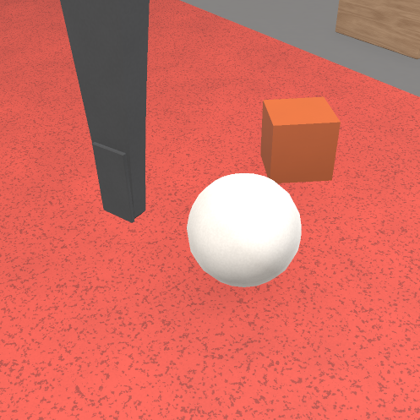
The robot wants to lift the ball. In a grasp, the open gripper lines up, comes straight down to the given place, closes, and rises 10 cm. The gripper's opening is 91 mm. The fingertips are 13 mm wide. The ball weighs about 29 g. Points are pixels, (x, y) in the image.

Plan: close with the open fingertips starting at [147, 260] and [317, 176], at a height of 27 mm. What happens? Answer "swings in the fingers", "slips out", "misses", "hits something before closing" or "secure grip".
secure grip
